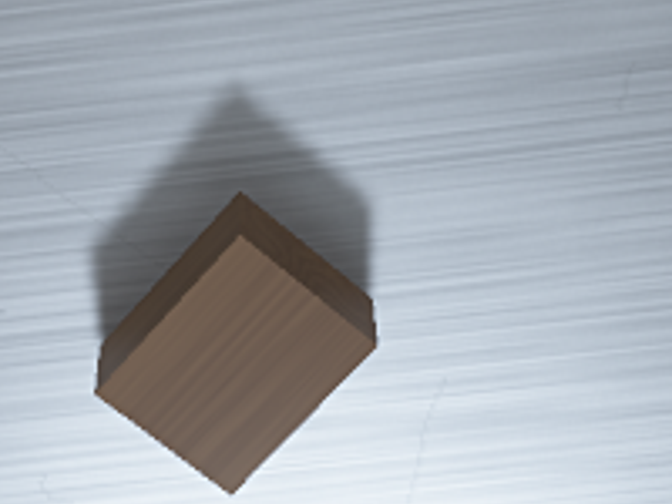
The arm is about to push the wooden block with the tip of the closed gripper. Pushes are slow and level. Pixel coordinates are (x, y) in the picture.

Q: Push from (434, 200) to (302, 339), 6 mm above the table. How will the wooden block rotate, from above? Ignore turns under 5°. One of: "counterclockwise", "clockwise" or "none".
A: clockwise
